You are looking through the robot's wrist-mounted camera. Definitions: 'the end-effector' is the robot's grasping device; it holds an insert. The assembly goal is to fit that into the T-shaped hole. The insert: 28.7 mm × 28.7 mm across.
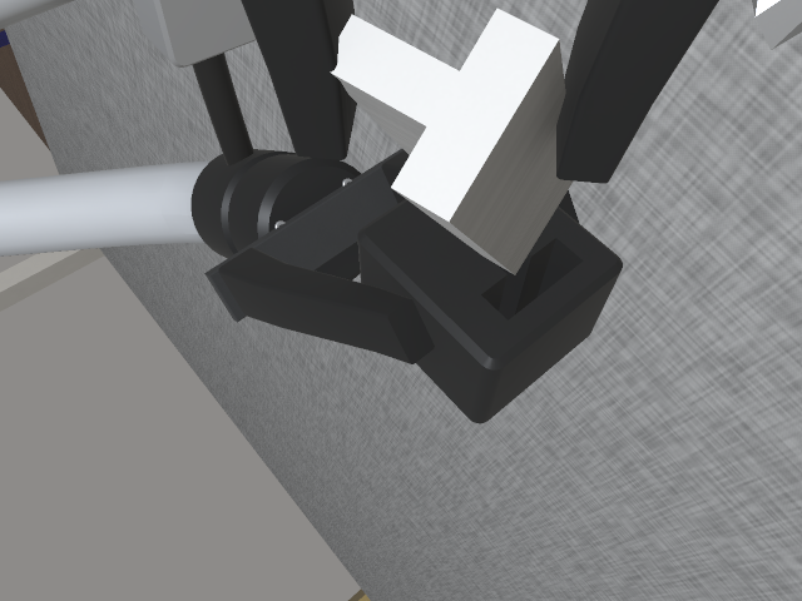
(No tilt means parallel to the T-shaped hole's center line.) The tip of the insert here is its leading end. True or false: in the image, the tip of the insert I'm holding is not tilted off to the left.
True
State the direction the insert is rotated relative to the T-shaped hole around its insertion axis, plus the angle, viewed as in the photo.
counterclockwise, 14°
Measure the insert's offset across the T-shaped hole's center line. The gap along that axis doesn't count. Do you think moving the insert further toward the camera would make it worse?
No
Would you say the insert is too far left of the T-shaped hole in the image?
Yes
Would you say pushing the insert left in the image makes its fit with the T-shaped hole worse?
Yes
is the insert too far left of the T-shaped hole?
yes
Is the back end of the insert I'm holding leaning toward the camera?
Yes.
